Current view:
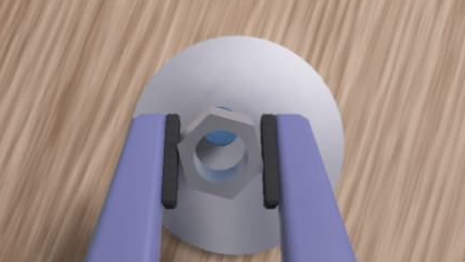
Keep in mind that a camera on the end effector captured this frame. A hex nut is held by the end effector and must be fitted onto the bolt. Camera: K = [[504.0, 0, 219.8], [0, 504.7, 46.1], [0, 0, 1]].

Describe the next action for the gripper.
Tilt the hex nut's rear end 13° up in the image, pivoting on its leading end. Move the hex nut 3.2 mm up in the image. Then guide it straight on.

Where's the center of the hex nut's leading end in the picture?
(219, 145)

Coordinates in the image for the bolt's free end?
(220, 126)

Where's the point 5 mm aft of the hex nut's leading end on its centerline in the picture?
(220, 153)

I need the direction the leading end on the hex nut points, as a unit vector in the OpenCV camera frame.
[-0.03, -0.08, 1.00]

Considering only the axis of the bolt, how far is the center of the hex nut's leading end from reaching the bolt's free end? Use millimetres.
Hard to tell from nearly end-on: probably 6 to 17 mm. A side view would help.

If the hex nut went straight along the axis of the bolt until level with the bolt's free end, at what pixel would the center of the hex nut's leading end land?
(219, 143)
